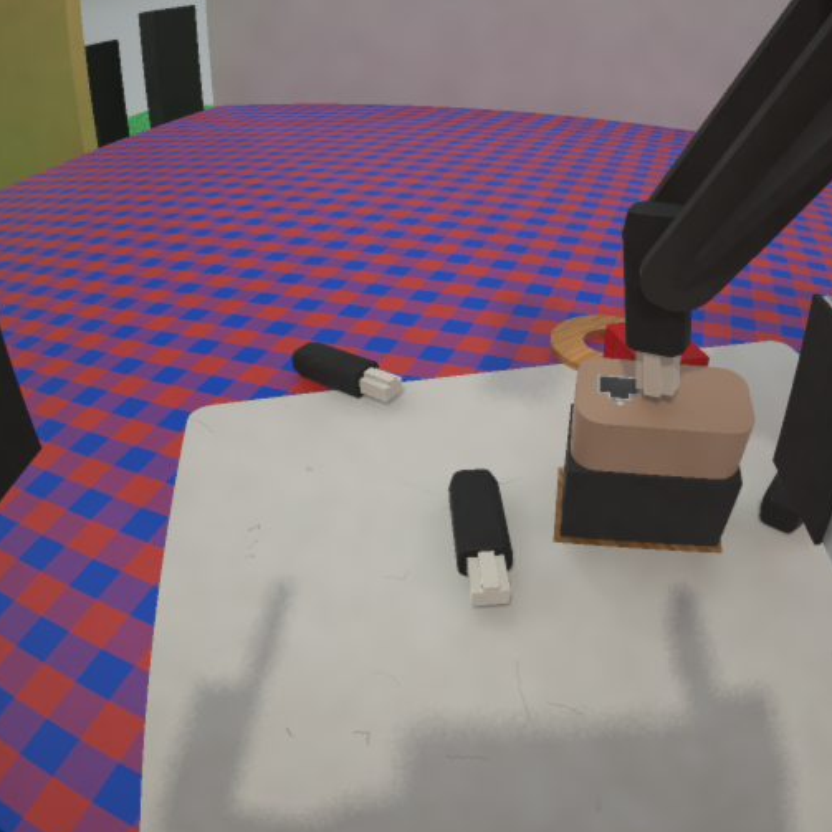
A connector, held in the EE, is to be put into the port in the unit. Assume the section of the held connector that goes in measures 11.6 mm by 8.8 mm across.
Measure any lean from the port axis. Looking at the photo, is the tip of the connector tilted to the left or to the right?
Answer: To the right.
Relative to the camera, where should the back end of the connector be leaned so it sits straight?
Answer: Toward the camera
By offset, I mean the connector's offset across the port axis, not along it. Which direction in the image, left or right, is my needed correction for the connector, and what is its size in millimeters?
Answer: Left, 11.6 mm
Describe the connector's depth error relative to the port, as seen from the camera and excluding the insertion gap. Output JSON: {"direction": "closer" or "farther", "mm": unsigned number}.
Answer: {"direction": "closer", "mm": 1.3}
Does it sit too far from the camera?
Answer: No.
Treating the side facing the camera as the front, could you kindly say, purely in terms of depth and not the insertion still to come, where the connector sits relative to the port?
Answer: In front of it
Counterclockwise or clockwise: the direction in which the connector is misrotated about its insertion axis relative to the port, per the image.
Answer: clockwise
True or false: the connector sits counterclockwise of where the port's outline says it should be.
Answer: False.
